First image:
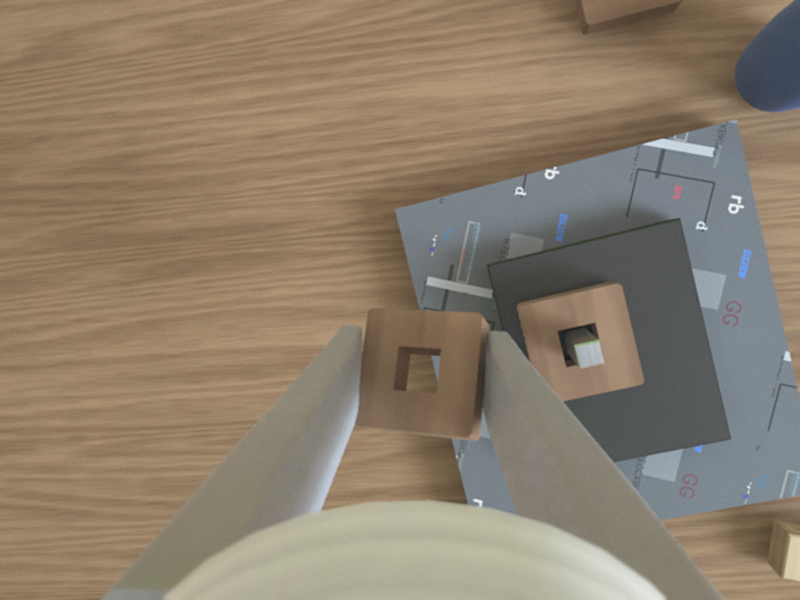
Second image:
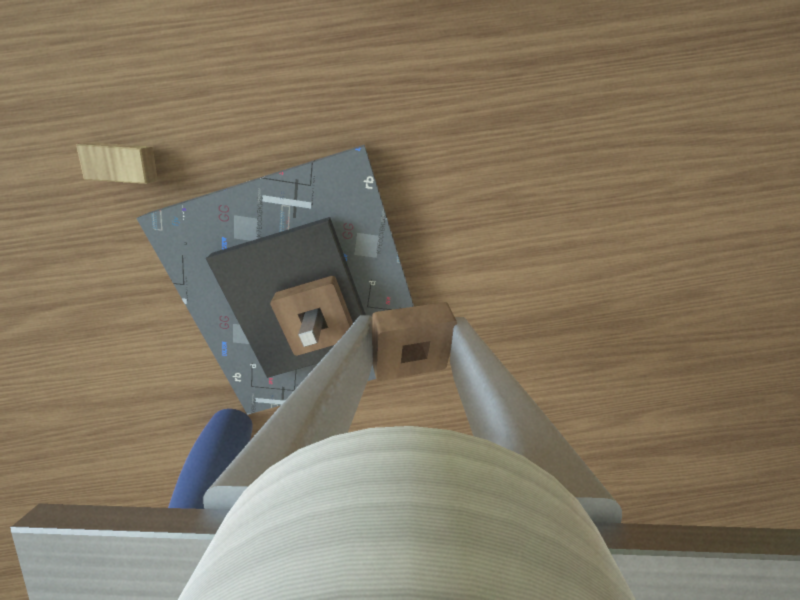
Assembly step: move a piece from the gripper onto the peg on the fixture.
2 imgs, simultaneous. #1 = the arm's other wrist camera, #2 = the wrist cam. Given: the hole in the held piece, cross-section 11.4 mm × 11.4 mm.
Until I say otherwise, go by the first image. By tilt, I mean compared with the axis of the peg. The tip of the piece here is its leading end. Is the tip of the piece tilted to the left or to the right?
The tip is tilted to the right.
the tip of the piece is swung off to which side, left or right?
right
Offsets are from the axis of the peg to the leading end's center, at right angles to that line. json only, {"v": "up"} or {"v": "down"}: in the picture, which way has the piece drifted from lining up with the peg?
{"v": "down"}
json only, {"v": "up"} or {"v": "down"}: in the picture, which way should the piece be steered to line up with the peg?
{"v": "up"}
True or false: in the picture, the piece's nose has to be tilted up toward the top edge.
True
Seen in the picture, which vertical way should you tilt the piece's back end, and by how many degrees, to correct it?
Down, 20°
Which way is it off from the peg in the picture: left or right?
Left
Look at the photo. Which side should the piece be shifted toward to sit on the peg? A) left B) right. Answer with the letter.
B
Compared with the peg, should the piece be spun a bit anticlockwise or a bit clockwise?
anticlockwise
